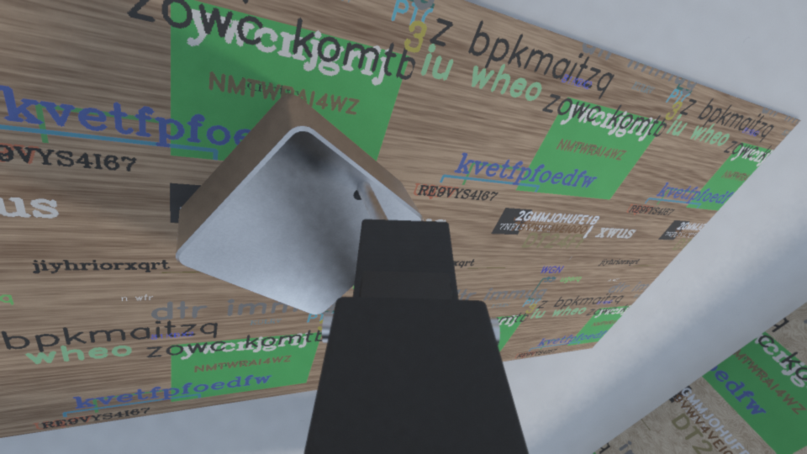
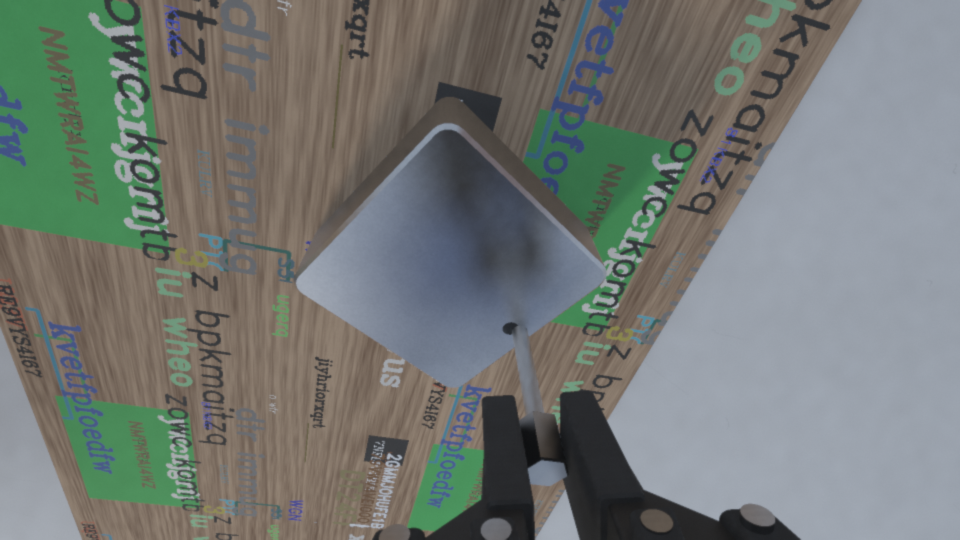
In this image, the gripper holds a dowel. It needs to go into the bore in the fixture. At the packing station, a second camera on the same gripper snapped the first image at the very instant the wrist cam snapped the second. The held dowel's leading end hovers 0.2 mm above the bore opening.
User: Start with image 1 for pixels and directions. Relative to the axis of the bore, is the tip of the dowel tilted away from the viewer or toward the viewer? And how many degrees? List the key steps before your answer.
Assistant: If it were straight, the dowel would be seen about 38° from end-on
It's seen about 37° from end-on
Its rear end leans 38 - 37 = 1° toward the viewer, so its tip points away from the viewer
Answer: 1° away
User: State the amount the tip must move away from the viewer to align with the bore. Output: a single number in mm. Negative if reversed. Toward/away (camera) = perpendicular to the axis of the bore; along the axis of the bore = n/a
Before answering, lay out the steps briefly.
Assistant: Image 1: tip at [363, 187], bore at [360, 194]
Image 2: tip at [519, 331], bore at [510, 328]
Let g be the gap along the axis, d the offset away from image 1's camera, and s the offset to the right in image 1
s ≈ 2.1 mm
In image 1 it looks -1.6 mm out along the axis: 0.62 g + 0.78 d - 0.01 s = -1.6
In image 2 it looks 2.6 mm across the axis (right is positive): -0.97 d + 0.24 s = 2.6
Solving: g = 0.2 mm, d = -2.2 mm
Answer: 2.2
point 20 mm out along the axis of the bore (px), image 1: [377, 230]
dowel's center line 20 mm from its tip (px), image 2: [528, 381]
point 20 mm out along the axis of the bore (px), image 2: [517, 378]
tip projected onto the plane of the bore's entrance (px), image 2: [519, 331]
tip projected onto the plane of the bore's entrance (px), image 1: [363, 187]
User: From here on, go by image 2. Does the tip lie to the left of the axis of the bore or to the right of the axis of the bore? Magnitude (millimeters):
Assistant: 2.6 mm right
